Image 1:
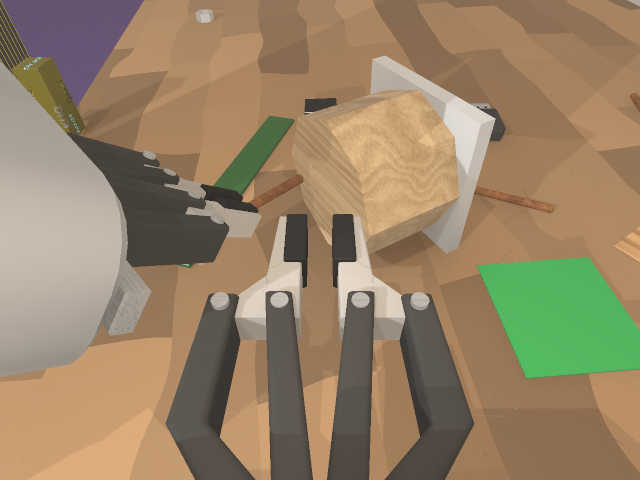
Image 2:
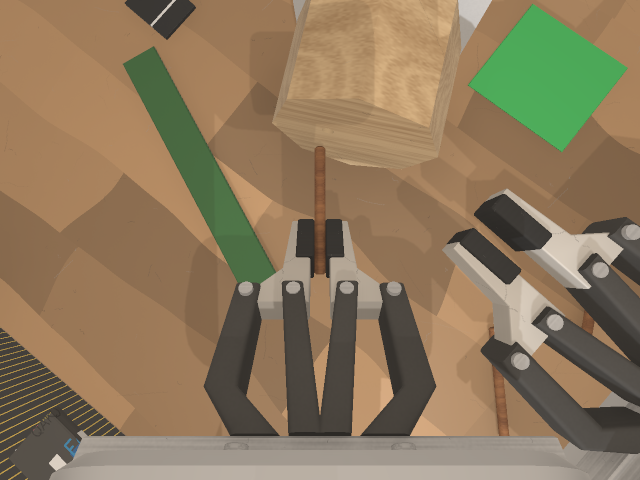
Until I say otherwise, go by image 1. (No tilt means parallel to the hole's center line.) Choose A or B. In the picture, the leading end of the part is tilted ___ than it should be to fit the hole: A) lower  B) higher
B
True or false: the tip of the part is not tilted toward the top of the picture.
False
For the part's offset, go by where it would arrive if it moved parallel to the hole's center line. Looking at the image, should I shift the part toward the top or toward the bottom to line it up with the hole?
Shift it toward the top of the image.
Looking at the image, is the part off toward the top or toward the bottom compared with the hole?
It's off toward the bottom of the image.
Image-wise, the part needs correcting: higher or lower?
Higher
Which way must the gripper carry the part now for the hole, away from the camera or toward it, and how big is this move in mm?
Toward the camera, 3.3 mm.
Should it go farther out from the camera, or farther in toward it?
Farther in toward the camera, 3.3 mm.
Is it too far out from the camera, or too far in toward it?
Too far out from the camera, 3.3 mm.
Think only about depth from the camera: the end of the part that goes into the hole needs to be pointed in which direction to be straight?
Toward the camera
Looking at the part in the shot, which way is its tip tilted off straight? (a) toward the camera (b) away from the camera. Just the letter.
b
